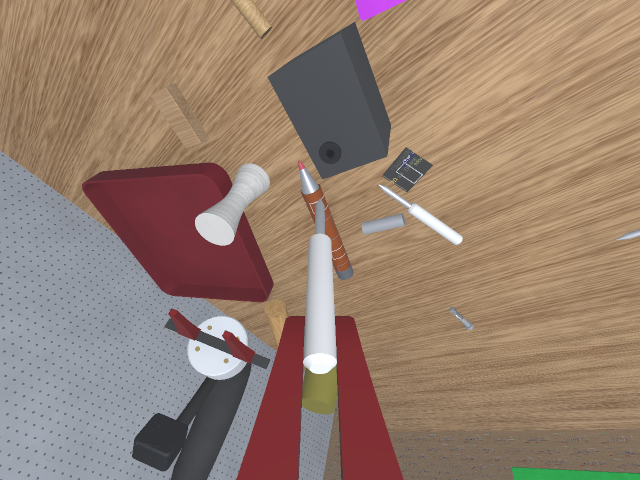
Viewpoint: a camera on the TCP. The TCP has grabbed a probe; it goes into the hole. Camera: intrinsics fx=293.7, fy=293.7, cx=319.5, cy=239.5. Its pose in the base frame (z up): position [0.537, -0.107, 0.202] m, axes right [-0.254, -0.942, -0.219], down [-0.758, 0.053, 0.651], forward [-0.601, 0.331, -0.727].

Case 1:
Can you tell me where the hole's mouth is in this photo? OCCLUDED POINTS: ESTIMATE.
(329, 153)
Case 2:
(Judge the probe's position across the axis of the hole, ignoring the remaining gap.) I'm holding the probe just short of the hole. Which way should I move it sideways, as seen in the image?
Left.
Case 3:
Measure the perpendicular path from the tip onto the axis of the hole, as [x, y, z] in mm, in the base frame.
[6.3, 1.7, 0.0]
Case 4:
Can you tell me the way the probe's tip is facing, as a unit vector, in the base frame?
[0.01, 0.22, -0.97]
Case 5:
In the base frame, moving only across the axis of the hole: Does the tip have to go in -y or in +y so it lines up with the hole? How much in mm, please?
+y, 1.7 mm
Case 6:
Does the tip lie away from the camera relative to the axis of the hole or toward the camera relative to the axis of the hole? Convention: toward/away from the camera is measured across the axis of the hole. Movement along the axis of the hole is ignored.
Away
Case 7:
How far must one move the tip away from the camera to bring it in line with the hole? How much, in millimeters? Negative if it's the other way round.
-4.2
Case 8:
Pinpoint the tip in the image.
(320, 199)
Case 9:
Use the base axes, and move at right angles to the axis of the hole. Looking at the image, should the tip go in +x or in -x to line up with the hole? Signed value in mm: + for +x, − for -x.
6.3
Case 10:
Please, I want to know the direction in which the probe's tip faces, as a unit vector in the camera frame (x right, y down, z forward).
[0.00, -0.63, 0.77]
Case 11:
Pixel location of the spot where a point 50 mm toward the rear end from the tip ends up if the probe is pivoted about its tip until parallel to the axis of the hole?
(293, 265)
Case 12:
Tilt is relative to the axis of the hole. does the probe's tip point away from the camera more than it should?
yes
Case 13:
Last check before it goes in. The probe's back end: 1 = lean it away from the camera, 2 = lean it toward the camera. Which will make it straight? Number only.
1
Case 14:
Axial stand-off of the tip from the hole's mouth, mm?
42.9 mm
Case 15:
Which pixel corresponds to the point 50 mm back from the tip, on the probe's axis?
(320, 263)
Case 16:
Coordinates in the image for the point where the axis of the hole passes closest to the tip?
(313, 189)
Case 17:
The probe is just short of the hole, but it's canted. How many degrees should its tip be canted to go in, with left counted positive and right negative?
-11°
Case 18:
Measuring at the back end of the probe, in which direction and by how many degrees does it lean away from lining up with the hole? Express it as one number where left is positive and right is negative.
-11°
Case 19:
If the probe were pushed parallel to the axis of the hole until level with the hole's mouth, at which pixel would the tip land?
(334, 162)
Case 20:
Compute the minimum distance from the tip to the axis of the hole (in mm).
6.6 mm
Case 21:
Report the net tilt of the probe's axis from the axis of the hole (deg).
13°
